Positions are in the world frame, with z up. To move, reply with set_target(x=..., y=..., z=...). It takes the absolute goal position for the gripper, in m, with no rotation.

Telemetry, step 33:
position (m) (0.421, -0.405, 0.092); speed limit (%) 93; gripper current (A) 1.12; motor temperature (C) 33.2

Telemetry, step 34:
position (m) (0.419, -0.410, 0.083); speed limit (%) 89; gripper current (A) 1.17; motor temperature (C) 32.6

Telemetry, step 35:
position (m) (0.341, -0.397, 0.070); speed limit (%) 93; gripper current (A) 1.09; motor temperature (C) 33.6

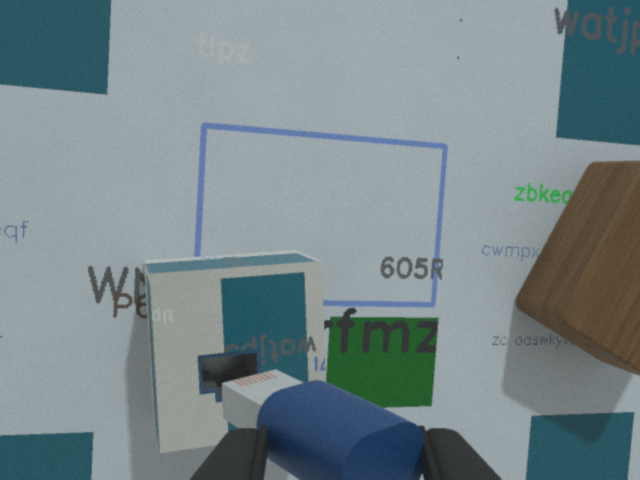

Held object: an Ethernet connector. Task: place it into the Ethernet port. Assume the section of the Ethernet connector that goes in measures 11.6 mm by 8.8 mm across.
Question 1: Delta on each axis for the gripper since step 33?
(-0.080, 0.008, -0.022)
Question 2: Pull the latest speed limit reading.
93%
